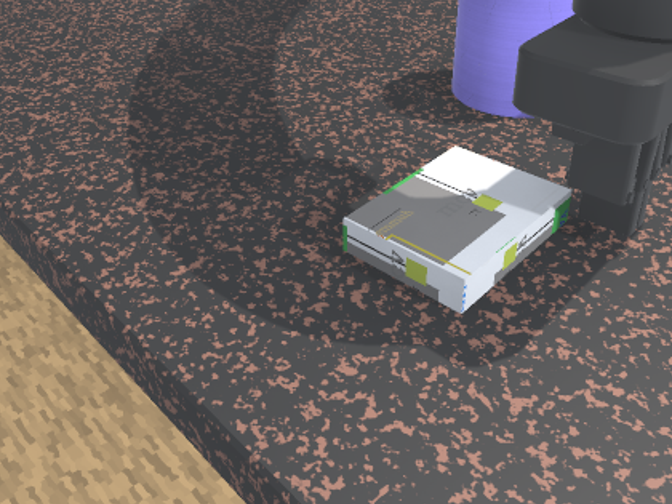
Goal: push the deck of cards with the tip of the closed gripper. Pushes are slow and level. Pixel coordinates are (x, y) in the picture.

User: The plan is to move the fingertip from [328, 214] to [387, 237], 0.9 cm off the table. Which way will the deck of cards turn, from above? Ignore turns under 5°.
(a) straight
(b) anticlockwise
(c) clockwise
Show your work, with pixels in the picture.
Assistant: In the picture, it goes mostly right.
The center of mass is at [458, 219].
The push's line passes below the center of mass.
Pushing right, below the center of mass, turns it counterclockwise.
Answer: b
